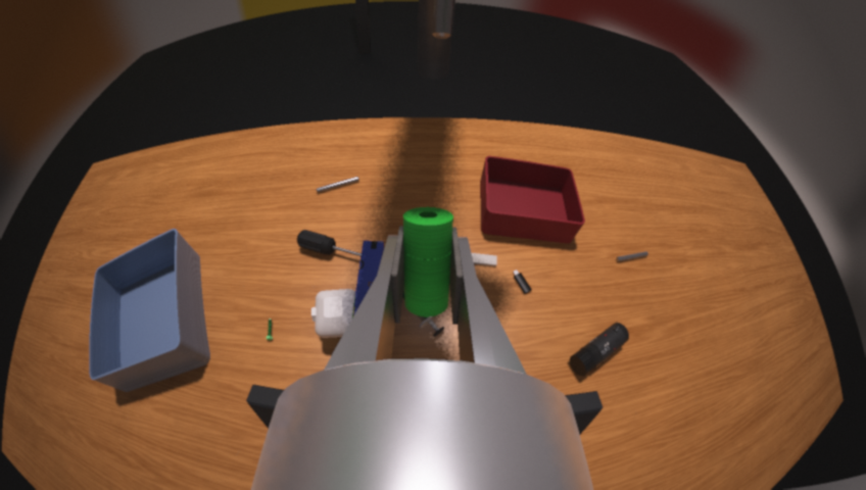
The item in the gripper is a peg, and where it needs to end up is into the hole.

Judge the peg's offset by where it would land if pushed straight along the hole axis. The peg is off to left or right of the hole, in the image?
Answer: Right
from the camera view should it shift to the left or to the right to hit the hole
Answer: to the left
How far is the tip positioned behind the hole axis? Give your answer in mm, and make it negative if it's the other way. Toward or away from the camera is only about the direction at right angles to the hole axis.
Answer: 4.9
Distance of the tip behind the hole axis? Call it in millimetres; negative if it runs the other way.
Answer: 4.9
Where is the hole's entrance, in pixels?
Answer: (428, 214)
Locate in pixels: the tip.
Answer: (441, 37)
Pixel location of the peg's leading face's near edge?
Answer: (441, 36)
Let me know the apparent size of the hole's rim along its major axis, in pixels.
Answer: 19
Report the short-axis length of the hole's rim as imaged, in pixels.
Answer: 7
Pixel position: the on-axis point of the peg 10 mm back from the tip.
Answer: (443, 12)
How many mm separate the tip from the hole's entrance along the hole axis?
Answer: 67.5 mm
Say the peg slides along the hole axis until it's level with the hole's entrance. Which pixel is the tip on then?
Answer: (436, 210)
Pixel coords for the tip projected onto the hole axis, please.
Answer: (432, 34)
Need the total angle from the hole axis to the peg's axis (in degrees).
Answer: 2
